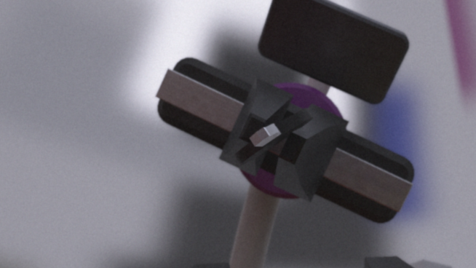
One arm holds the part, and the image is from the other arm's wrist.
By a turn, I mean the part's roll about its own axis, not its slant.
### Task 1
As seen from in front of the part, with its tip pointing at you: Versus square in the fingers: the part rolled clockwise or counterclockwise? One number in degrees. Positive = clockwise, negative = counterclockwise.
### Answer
31
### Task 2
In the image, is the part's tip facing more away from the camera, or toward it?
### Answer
toward
